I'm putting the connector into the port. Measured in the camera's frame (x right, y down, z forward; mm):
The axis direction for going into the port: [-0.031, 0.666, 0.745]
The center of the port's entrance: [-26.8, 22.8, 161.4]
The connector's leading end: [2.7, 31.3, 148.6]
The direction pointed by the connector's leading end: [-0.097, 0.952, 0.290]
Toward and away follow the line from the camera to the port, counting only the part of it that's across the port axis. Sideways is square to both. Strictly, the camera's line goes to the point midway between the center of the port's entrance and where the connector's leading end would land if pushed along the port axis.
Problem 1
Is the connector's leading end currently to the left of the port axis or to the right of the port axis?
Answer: Right

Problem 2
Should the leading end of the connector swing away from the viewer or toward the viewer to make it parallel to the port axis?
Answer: Away

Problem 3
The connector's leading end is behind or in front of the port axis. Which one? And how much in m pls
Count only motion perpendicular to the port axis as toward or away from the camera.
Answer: In front, 0.0176 m

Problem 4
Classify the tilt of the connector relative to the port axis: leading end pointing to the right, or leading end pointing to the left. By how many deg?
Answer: Left, 7 degrees
